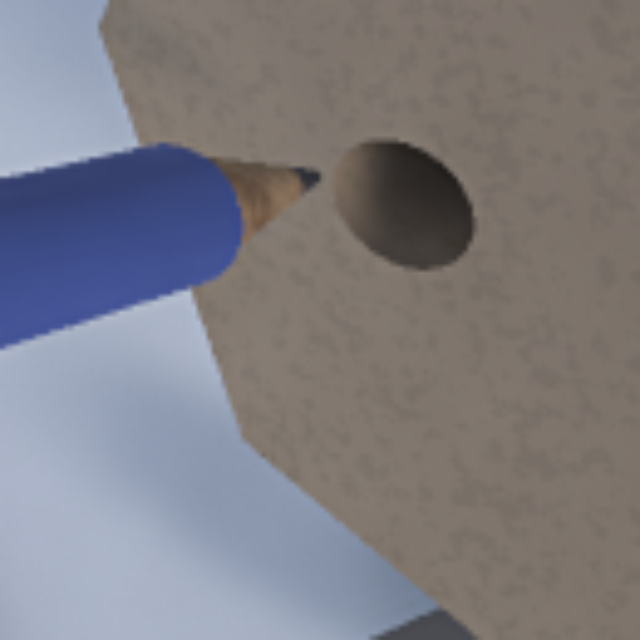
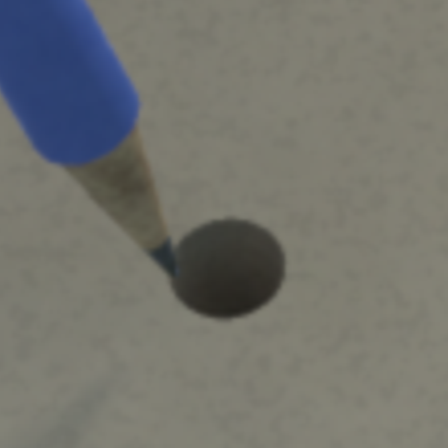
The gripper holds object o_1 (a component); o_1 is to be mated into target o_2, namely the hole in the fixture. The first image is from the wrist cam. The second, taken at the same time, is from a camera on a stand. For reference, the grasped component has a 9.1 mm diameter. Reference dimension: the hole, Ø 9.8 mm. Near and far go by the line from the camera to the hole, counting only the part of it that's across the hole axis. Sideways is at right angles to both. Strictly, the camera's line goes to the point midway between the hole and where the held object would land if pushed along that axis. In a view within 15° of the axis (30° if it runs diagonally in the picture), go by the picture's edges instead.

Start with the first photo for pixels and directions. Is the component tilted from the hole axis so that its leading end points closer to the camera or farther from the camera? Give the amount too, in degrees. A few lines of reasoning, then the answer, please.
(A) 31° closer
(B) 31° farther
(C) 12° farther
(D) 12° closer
Leading end at (315, 176)
30 mm back along its center line: (83, 238)
If it were straight, that would be at (64, 350)
The difference has a component of 73.7 px closer to the camera
At about 11.56 px/mm, that's 73.7 / 11.56 = 6.4 mm
Its tail end leans asin(6.4 / 30) = 12° that way, so its leading end points farther from the camera
=> C
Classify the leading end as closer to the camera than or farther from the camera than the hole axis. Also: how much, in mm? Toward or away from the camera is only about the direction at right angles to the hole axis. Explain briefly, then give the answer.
The first photo: leading end at (315, 176), hole at (401, 204)
The second photo: leading end at (174, 273), hole at (227, 268)
Let g be the gap along the axis, d the offset away from the first photo's camera, and s the offset downward in the first photo
s ≈ -4.8 mm
In the first photo it looks 2.9 mm out along the axis: 0.59 g + 0.8 d + 0.02 s = 2.9
In the second photo it looks 0.5 mm out along the axis: 0.56 g - 0.79 d + 0.26 s = 0.5
Solving: g = 4.1 mm, d = 0.7 mm
=> 0.7 mm farther
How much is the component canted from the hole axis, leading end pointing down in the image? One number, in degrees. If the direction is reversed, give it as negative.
8
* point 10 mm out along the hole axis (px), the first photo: (328, 259)
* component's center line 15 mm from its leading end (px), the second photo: (105, 155)
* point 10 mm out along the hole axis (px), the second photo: (211, 200)
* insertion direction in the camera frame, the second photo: [0.06, 0.40, 0.92]
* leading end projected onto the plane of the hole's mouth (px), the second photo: (180, 300)
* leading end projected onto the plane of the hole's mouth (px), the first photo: (344, 155)
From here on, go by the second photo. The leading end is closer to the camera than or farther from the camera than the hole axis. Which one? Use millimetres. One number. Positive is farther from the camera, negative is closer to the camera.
-2.1
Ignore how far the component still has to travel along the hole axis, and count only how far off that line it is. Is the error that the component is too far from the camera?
No
